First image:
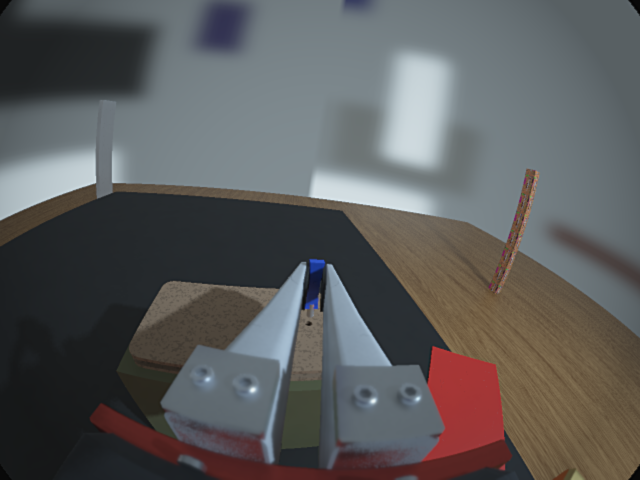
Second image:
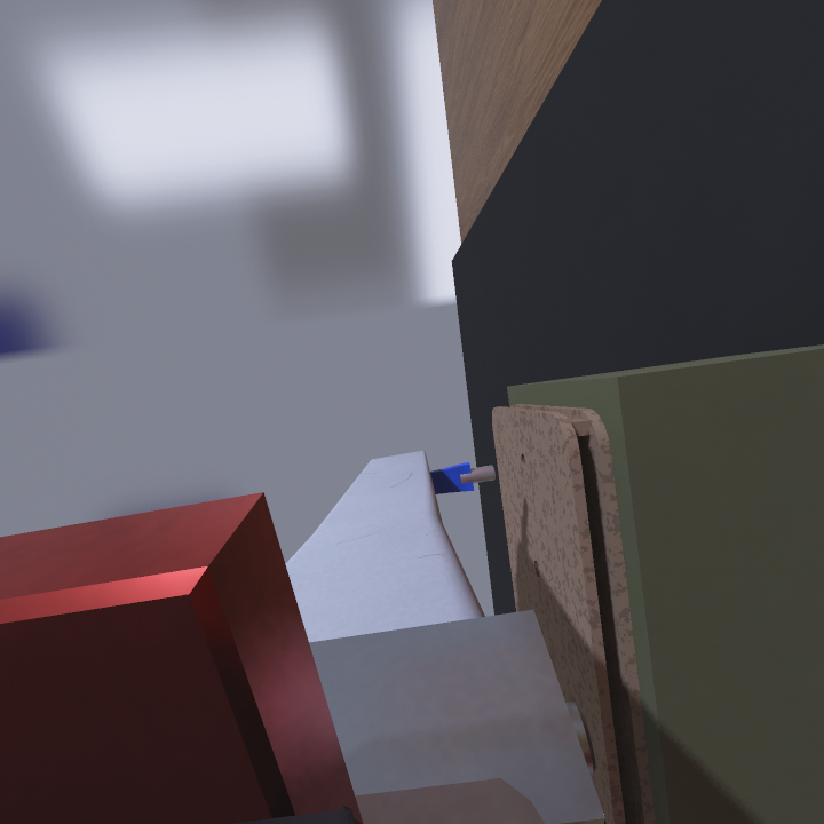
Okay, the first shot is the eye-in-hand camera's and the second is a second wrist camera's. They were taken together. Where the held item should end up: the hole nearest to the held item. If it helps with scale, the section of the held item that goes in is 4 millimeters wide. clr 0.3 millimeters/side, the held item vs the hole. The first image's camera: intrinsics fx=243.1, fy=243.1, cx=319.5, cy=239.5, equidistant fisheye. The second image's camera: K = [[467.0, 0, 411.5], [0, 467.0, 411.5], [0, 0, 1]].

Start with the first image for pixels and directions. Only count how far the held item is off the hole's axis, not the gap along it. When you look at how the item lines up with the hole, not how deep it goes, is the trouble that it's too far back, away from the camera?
No
